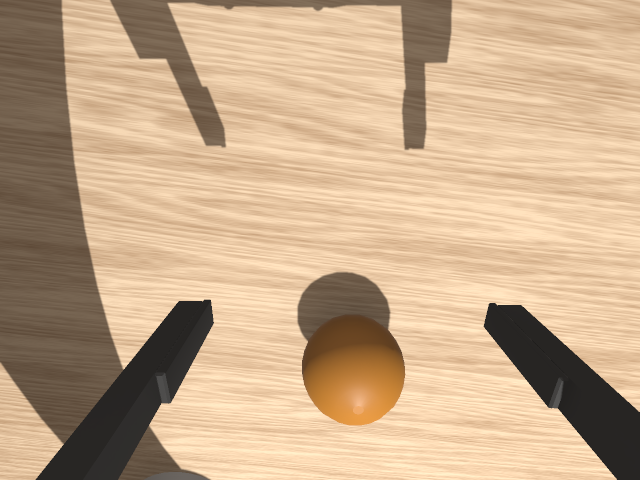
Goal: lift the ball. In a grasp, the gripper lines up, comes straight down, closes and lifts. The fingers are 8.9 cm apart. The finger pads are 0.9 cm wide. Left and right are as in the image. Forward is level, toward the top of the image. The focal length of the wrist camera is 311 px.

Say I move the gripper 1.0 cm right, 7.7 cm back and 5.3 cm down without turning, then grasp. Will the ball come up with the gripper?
Yes.

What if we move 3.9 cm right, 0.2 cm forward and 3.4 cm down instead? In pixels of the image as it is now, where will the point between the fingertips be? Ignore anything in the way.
(433, 264)

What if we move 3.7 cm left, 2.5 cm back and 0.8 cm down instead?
(248, 355)

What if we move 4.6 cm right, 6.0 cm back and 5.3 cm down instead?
(421, 351)

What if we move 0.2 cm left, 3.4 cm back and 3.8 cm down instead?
(336, 327)

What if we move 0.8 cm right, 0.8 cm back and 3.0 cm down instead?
(362, 288)

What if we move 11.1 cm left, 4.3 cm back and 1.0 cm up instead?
(27, 433)

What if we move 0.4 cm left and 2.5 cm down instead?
(334, 277)

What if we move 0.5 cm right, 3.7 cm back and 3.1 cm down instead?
(352, 342)
